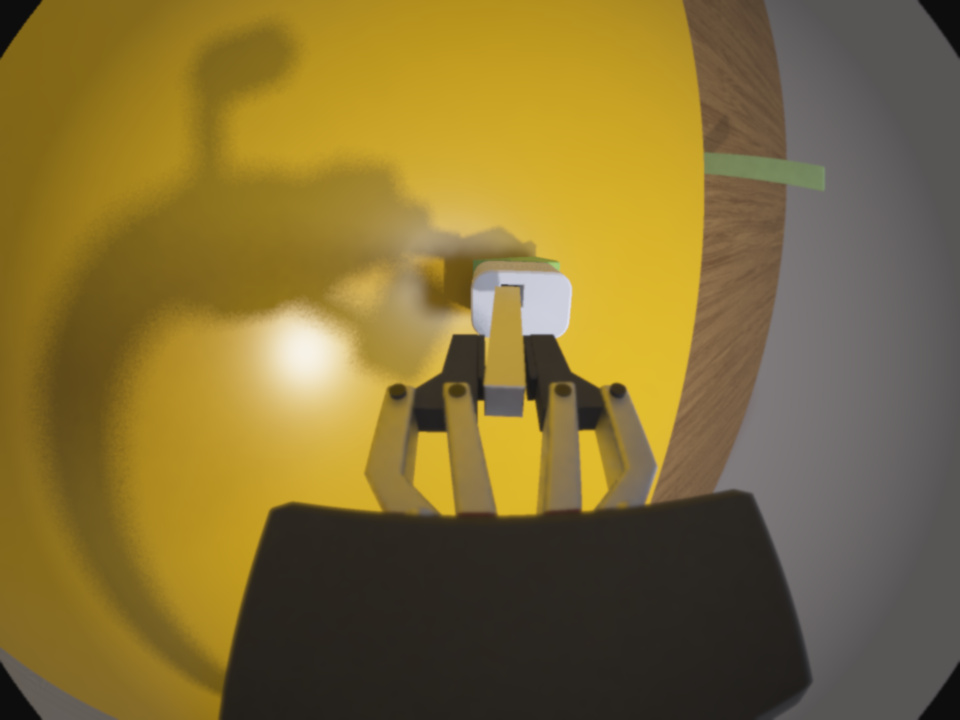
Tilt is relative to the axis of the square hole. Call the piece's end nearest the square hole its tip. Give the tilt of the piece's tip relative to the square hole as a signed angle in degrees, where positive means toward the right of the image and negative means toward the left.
+3°
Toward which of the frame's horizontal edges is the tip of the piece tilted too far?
Toward the top edge
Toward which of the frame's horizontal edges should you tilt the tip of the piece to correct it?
Toward the bottom edge
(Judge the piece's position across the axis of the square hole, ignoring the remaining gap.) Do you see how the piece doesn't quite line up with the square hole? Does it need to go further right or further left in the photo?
It needs to go further right.
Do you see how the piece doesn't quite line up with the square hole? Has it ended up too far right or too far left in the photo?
It's ended up too far left.
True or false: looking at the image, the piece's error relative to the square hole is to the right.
False
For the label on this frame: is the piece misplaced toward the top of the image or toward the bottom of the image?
Top
